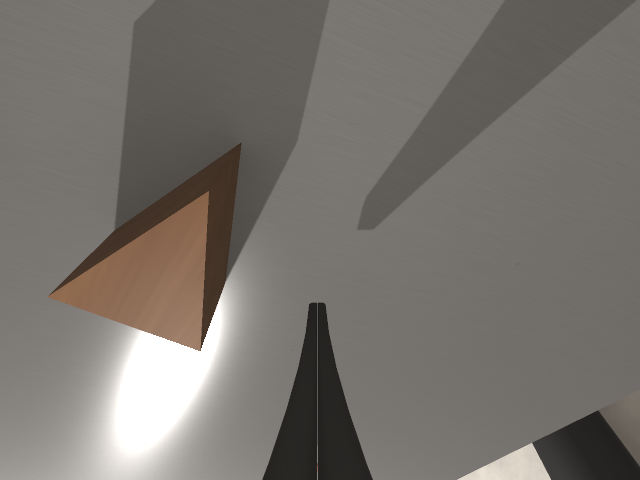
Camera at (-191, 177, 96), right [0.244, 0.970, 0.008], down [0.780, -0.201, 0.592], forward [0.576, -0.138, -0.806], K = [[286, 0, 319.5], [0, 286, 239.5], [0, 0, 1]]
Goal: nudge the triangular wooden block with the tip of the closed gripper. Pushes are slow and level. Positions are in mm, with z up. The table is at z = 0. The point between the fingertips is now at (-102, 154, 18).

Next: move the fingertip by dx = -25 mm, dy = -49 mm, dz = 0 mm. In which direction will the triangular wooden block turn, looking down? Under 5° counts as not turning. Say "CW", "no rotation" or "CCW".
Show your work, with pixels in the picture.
The push goes from (317, 308) to (176, 288).
In the picture, it goes mostly left.
The center of mass is at (174, 254).
The push's line passes below the center of mass.
Pushing left, below the center of mass, turns it clockwise.
Answer: CW

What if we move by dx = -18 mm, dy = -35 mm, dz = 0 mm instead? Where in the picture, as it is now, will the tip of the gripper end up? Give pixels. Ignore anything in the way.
(218, 294)
